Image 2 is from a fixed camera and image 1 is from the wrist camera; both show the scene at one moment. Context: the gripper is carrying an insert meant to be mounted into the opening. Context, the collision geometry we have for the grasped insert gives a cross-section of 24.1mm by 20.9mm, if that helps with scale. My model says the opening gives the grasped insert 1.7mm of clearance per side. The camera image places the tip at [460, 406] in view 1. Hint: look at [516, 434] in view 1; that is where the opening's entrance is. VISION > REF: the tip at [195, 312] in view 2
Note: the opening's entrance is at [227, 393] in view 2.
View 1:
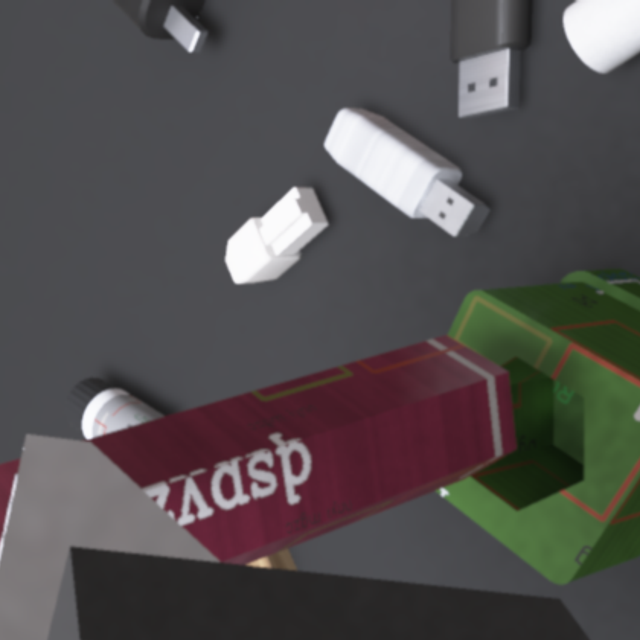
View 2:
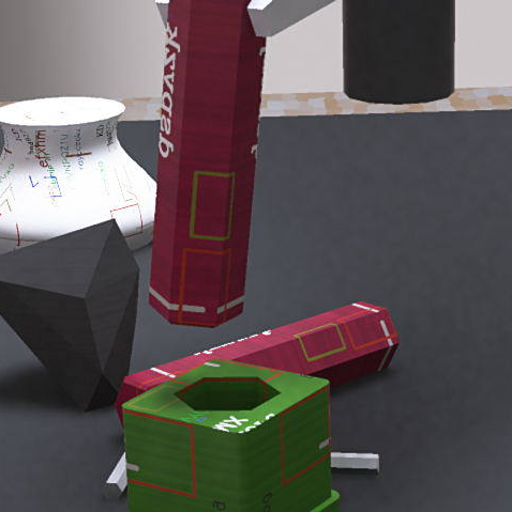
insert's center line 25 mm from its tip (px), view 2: [202, 220]
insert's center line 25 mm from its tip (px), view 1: [347, 445]
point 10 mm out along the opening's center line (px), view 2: [225, 356]
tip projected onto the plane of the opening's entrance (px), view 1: [536, 392]
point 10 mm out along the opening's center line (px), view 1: [481, 442]

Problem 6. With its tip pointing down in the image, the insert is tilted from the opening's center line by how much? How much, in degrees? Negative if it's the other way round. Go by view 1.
-6

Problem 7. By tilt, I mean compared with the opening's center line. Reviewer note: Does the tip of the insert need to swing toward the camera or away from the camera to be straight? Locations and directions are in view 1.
The tip needs to swing 5° away from the camera.

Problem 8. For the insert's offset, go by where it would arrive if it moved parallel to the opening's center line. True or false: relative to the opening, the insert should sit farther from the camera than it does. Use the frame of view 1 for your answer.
True

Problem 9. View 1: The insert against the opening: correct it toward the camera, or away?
away
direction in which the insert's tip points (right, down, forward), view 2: [-0.09, 0.92, 0.38]
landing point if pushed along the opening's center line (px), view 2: [198, 388]
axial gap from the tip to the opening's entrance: 21 mm

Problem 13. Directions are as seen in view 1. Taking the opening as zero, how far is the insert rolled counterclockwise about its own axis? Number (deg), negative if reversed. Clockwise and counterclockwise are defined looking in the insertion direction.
1

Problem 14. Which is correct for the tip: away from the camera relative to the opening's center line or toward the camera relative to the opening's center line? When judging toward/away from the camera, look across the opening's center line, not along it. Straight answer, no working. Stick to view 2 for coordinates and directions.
away

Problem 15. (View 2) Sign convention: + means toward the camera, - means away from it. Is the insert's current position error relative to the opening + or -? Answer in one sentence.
The error is -.

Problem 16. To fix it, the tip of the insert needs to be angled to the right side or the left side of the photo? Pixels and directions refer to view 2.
It needs to be angled to the right side.
